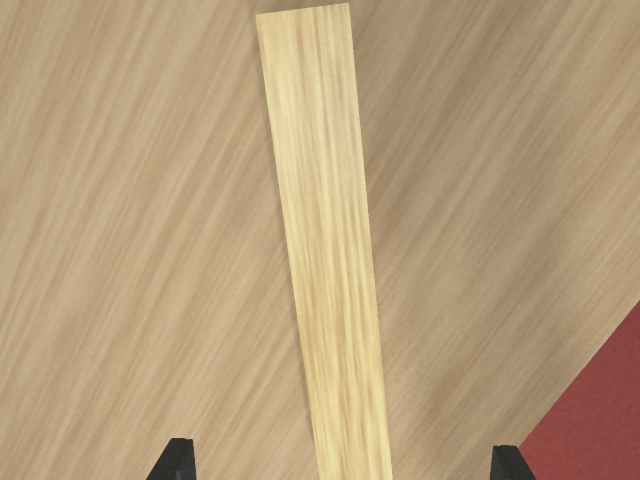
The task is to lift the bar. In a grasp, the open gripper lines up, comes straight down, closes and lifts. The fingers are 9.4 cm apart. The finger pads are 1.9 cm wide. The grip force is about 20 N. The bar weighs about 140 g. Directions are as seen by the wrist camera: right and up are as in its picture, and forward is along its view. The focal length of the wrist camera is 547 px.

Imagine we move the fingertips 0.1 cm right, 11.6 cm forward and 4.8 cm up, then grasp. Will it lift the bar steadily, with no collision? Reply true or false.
false

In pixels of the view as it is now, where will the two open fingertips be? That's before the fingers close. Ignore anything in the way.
(247, 285) and (424, 287)

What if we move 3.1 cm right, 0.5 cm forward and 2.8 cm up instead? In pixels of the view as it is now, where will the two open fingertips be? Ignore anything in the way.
(293, 374) and (581, 379)

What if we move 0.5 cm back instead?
(192, 469) and (494, 476)

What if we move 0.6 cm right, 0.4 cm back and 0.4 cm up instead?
(210, 454) and (512, 461)

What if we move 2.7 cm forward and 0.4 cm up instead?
(212, 422) and (467, 428)

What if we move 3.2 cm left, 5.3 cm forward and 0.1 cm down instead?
(146, 413) and (371, 417)
